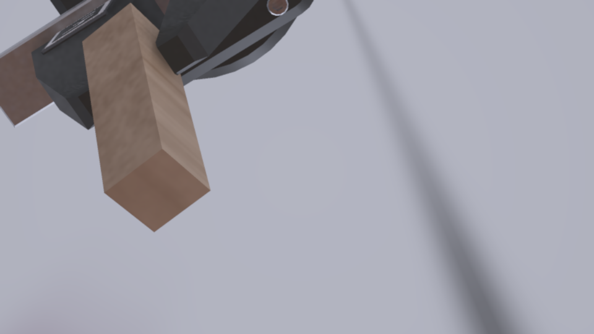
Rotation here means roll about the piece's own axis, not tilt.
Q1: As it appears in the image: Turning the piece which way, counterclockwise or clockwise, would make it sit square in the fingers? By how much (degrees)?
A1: 7.2° clockwise

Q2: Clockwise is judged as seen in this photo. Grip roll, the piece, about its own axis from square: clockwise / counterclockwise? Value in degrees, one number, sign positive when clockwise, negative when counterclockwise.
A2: -7.2
